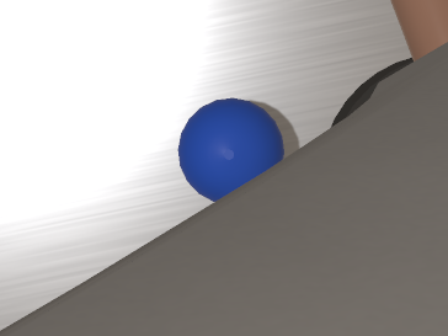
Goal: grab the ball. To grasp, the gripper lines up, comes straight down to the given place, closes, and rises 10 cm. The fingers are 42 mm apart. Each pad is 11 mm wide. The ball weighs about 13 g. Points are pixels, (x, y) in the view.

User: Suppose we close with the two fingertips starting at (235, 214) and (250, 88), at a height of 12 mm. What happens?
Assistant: It's held firmly, and lifts cleanly.
